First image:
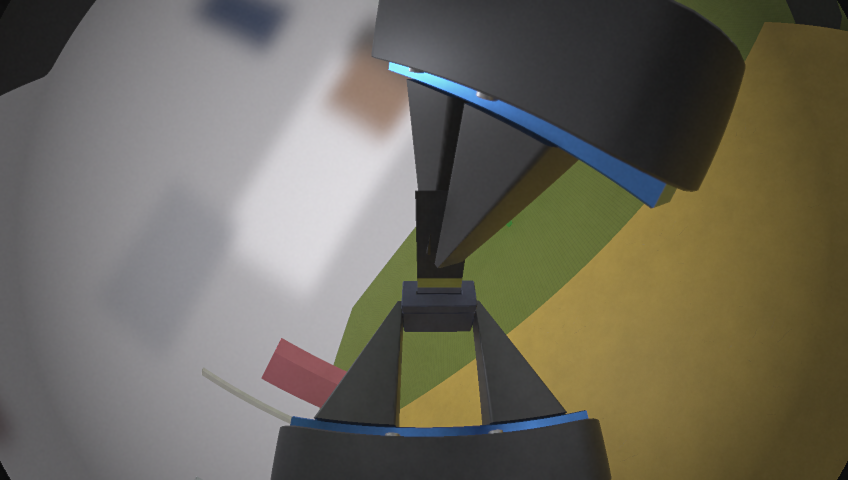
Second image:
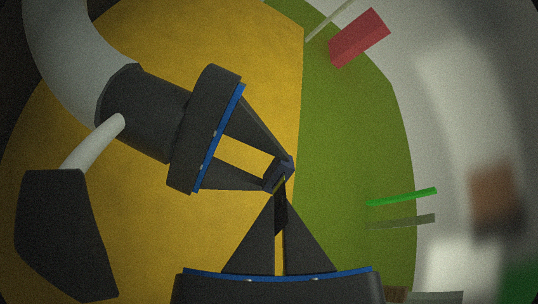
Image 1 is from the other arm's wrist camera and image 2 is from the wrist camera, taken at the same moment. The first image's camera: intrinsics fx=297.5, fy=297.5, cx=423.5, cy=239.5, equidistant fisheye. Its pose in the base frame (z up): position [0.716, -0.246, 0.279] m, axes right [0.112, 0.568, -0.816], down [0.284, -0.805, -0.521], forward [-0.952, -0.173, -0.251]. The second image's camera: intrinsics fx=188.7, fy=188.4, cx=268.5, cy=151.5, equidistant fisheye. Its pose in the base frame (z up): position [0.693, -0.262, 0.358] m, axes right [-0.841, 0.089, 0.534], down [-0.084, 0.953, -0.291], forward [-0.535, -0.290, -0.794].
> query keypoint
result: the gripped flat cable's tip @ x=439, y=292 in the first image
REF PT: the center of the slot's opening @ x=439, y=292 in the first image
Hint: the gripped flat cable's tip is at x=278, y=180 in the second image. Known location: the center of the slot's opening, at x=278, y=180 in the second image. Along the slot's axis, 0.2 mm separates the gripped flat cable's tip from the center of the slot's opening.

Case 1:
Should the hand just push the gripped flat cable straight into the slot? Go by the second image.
Yes. It's lined up and straight, so slide it straight in.

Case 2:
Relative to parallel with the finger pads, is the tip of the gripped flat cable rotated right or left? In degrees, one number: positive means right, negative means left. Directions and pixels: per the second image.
0

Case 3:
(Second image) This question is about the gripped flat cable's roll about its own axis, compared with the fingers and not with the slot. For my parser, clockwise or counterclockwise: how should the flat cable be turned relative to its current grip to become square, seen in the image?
counterclockwise

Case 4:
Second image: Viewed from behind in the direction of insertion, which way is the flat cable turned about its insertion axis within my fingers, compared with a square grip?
Clockwise
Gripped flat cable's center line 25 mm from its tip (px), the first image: x=441, y=253
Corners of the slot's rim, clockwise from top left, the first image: x=416, y=291, x=461, y=291, x=461, y=294, x=416, y=294
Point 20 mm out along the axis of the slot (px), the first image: x=441, y=262
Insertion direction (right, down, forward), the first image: [0.00, 0.74, 0.68]
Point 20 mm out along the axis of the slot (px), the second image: x=278, y=196
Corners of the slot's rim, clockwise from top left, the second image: x=283, y=171, x=285, y=172, x=273, y=189, x=271, y=188
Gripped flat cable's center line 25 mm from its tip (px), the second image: x=279, y=200
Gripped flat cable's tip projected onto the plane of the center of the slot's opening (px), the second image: x=278, y=180
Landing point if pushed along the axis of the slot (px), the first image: x=439, y=292

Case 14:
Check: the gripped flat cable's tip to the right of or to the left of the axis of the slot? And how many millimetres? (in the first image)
0 mm
